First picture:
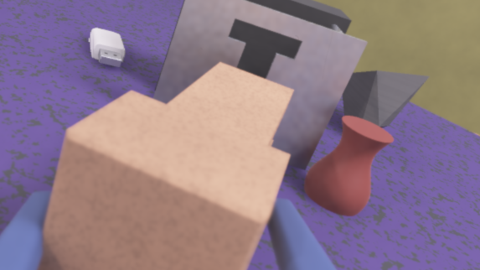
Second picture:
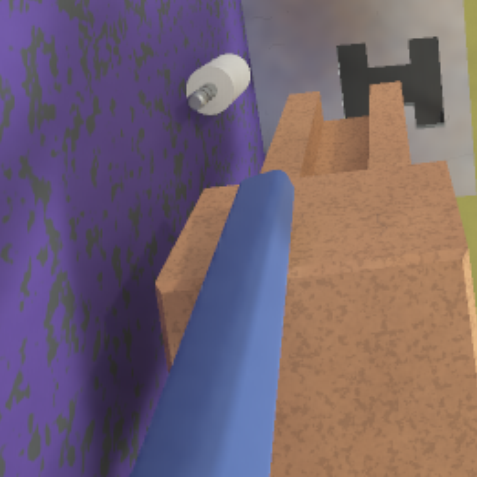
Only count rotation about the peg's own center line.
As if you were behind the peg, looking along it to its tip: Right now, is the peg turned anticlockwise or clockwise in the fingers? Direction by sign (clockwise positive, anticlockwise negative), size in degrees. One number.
15.2
